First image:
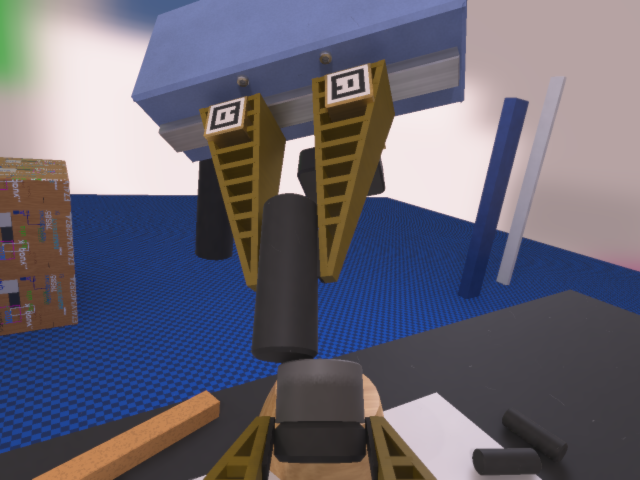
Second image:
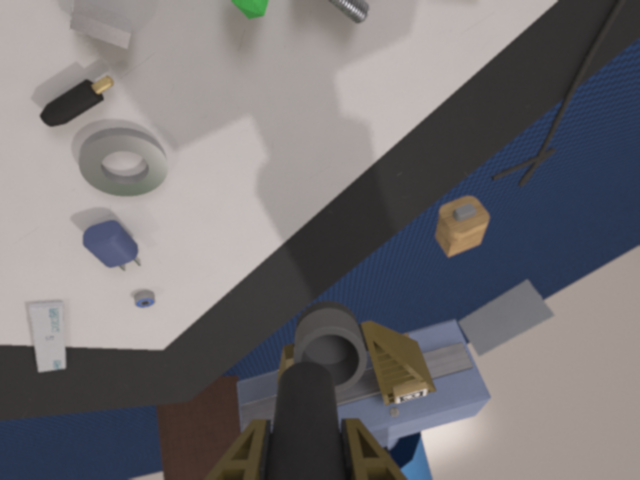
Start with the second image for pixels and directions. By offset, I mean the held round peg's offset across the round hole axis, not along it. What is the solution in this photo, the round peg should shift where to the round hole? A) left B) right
B
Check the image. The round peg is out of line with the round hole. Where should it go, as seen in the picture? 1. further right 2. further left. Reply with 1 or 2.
1
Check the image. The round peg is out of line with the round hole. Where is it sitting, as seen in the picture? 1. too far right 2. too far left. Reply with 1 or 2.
2
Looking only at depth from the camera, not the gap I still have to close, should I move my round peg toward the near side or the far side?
Toward the near side.
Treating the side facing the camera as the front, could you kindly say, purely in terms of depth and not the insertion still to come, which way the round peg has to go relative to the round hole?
Toward the front
